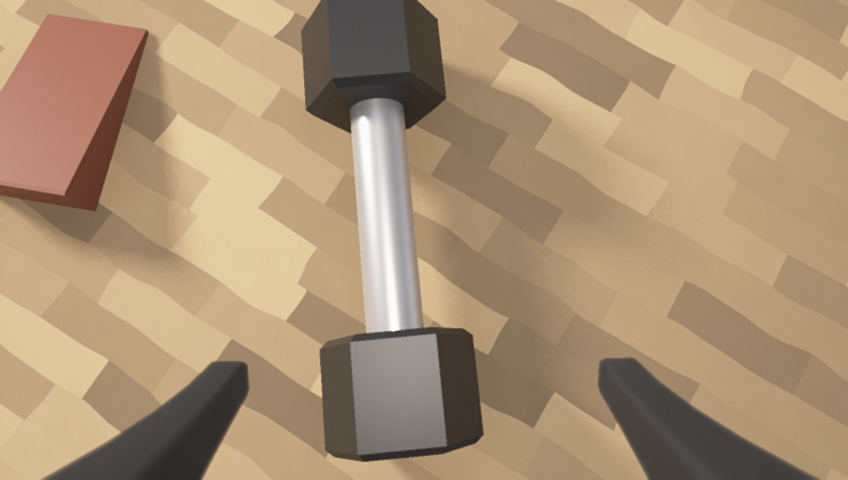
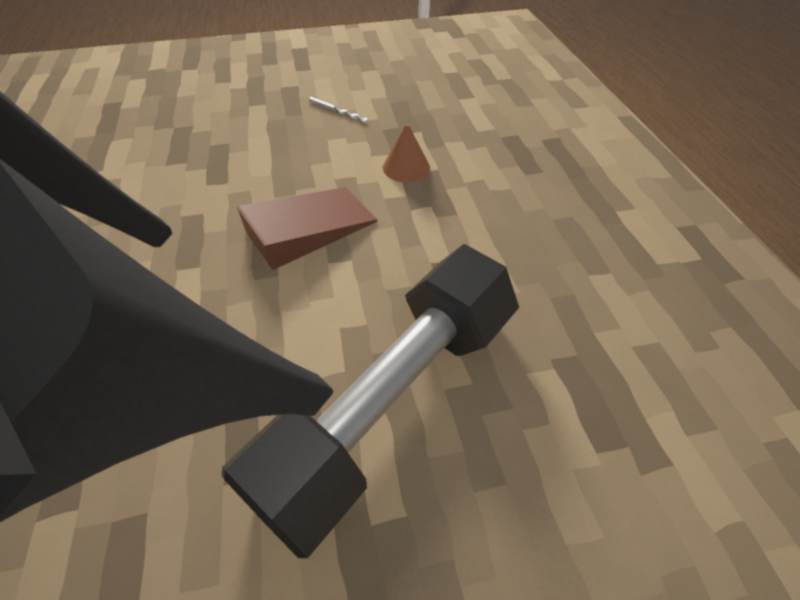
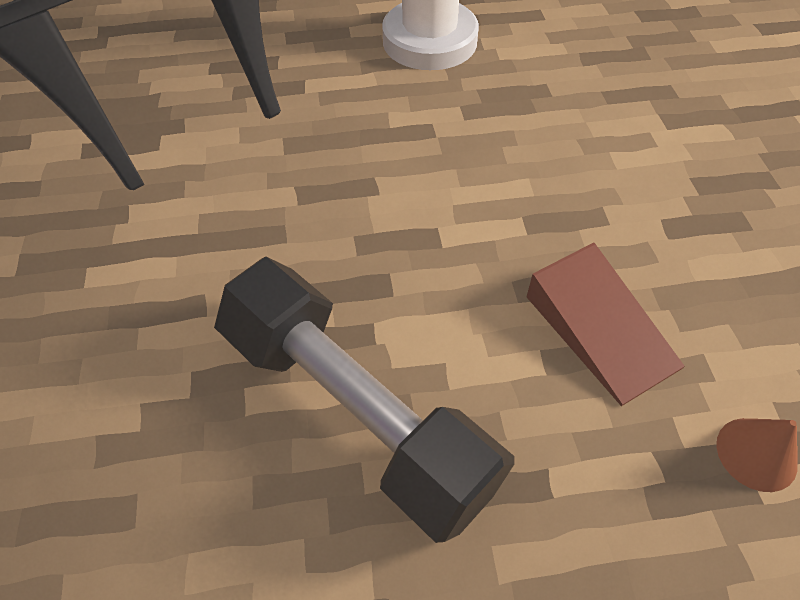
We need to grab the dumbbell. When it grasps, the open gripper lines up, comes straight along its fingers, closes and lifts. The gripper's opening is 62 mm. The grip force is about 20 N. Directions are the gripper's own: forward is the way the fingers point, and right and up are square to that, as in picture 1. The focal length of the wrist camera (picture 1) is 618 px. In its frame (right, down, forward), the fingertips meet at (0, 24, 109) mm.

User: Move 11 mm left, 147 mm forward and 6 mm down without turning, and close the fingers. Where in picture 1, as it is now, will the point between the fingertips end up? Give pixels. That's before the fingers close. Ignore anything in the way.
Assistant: (395, 235)

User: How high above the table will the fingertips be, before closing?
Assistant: 37 mm

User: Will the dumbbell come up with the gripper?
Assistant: No.
